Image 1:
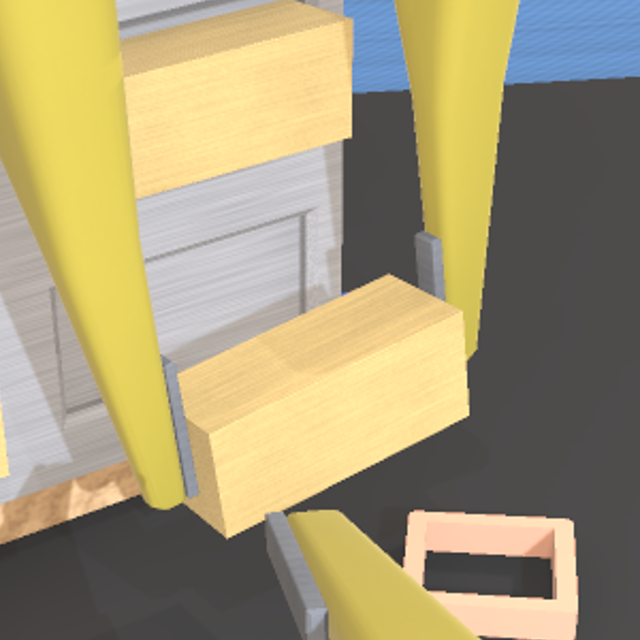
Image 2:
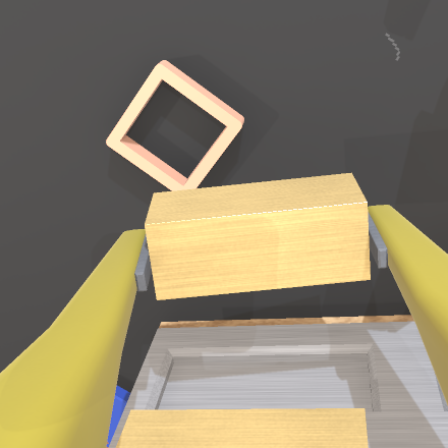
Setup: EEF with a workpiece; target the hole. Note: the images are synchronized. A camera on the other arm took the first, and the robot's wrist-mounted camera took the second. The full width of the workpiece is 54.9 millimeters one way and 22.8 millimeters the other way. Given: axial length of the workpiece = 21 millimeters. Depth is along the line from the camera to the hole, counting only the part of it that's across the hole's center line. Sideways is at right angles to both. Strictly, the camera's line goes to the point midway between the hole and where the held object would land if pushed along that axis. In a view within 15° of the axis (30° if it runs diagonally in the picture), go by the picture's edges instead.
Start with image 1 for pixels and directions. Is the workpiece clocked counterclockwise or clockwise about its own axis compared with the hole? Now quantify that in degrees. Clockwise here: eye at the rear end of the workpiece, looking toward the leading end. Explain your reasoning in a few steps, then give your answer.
Across its leading end, its midline runs from (156, 439) to (393, 324)
Matched to the hole, that would run from (154, 423) to (393, 340)
So it's rolled about 7° counterclockwise
Answer: 7° counterclockwise
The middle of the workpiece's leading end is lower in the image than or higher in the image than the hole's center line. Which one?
lower
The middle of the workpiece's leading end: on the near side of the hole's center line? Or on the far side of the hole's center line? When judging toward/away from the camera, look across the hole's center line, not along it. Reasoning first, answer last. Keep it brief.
Image 1: leading end at (277, 380), hole at (192, 317)
Image 2: leading end at (261, 270), hole at (263, 376)
Let g be the gap along the axis, d the offset away from image 1's camera, and s the offset downward in image 1
s ≈ 1.5 mm
In image 1 it looks 20.3 mm out along the axis: 0.63 g + 0.77 d = 20.3
In image 2 it looks 2.3 mm across the axis (right is positive): -0.63 d + 0.78 s = 2.3
Solving: g = 34.4 mm, d = -1.8 mm
Answer: near side
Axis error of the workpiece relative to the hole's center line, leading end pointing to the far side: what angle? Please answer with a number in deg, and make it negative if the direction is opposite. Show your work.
If it were straight, the workpiece would be seen about 43° from end-on
It's seen about 43° from end-on
Its rear end leans 43 - 43 = 0°
Answer: 0
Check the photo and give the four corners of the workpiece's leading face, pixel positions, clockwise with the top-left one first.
(145, 388), (388, 273), (397, 374), (165, 488)
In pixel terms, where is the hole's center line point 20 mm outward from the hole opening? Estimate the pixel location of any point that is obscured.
(245, 351)
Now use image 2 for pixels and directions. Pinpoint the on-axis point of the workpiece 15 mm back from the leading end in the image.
(255, 219)
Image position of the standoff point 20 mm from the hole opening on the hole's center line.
(257, 316)
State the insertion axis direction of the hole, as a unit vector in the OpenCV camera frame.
[0.11, 0.93, 0.35]
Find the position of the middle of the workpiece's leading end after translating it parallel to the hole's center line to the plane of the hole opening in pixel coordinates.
(271, 377)
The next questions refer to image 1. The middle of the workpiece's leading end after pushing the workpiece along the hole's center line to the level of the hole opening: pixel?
(182, 319)
